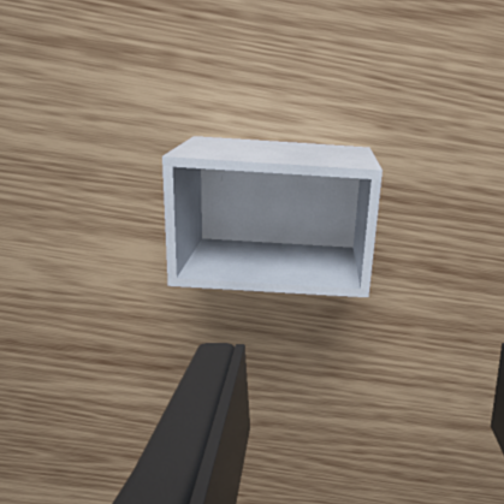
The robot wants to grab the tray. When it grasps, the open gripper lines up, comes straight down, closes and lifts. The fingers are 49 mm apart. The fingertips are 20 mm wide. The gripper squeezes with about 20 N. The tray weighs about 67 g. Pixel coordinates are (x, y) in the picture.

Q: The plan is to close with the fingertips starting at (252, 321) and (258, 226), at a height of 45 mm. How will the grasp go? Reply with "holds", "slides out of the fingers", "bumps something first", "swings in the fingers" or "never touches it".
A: holds
